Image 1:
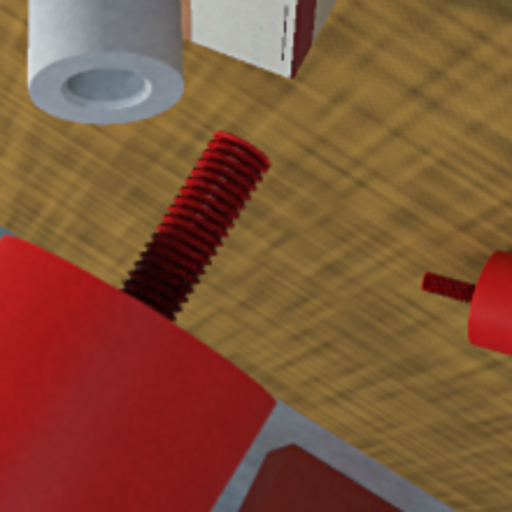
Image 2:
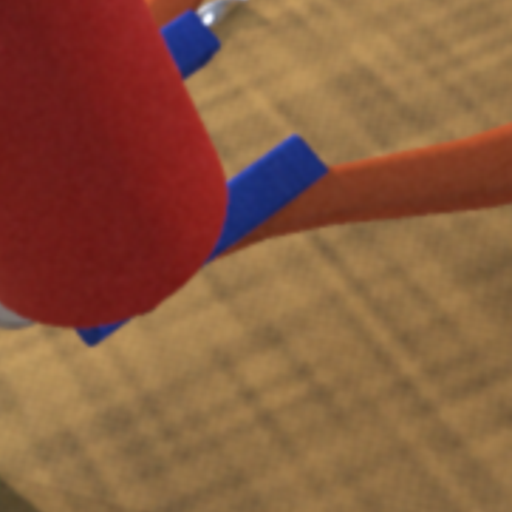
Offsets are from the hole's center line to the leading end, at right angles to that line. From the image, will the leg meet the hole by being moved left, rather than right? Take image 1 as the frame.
Yes
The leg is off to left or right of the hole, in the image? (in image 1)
Right
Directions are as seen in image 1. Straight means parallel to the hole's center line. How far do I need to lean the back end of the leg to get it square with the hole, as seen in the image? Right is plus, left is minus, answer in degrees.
33°
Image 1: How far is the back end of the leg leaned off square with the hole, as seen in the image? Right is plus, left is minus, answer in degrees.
-33°
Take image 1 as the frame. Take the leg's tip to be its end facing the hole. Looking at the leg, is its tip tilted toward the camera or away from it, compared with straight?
toward
